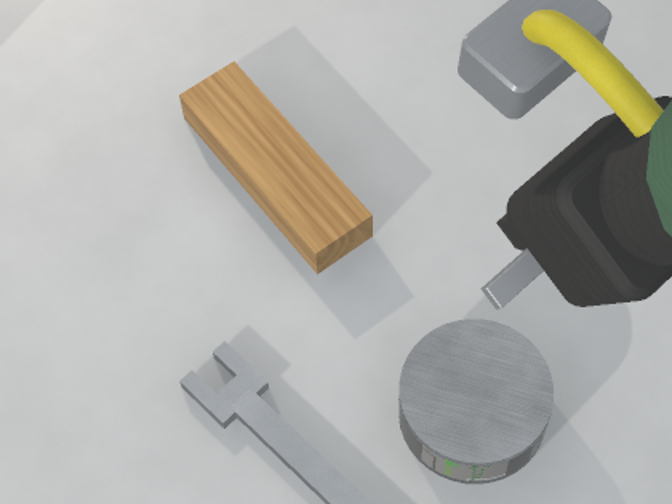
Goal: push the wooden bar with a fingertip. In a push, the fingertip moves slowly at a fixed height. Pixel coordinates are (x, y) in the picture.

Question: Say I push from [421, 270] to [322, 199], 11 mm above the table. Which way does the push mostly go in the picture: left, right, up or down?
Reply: left

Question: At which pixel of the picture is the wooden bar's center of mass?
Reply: [274, 164]

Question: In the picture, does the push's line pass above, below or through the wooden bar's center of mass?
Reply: Through it

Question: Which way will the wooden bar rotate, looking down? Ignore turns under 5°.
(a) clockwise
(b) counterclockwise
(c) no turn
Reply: c
